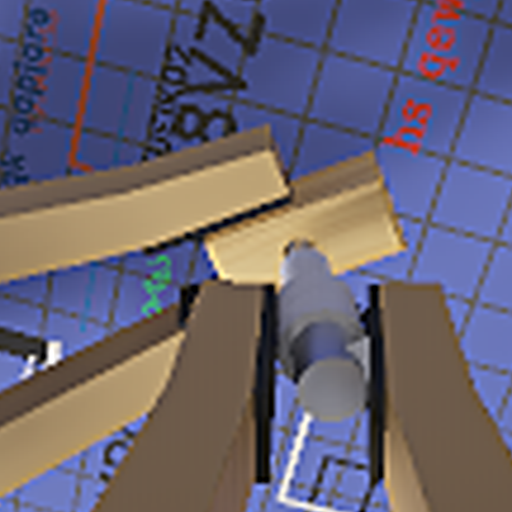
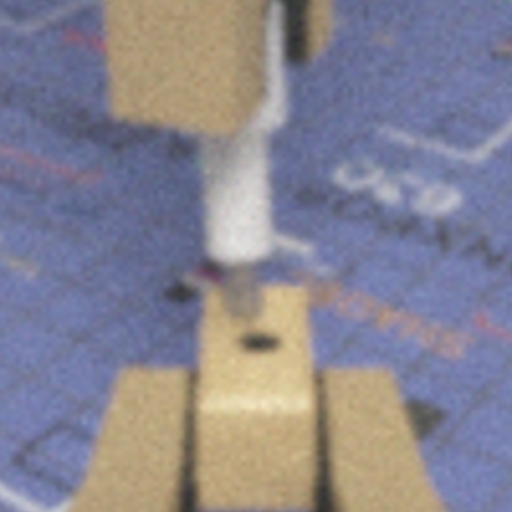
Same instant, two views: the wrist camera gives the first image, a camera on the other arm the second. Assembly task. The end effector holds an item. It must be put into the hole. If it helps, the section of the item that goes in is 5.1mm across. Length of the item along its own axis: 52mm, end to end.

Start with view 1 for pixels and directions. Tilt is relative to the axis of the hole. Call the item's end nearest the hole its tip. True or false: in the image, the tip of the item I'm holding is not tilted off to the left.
False
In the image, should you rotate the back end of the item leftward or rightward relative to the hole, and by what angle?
Leftward, 2°
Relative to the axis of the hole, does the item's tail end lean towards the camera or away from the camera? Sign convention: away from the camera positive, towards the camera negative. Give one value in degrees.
-4
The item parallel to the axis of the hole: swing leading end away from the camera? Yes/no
no
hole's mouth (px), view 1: (300, 254)
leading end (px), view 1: (301, 252)
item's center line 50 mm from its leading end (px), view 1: (330, 382)
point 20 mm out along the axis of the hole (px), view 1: (306, 306)
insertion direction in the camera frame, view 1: [-0.06, -0.40, 0.92]
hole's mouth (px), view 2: (260, 342)
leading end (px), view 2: (244, 313)
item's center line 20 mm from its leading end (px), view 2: (234, 166)
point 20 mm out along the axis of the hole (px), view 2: (260, 200)
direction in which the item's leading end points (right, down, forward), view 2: [0.06, 0.90, 0.43]
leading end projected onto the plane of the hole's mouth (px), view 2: (244, 340)
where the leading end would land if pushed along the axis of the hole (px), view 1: (300, 243)
